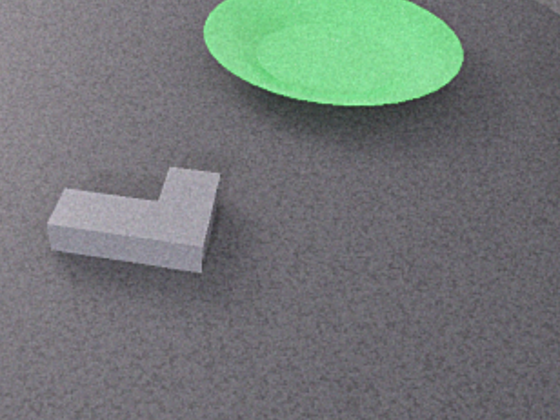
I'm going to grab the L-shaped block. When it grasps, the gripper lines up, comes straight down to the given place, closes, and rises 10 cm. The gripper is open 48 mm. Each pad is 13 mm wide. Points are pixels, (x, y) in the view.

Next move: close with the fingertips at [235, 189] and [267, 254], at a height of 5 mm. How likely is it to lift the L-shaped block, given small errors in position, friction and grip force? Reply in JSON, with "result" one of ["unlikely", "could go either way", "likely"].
{"result": "unlikely"}
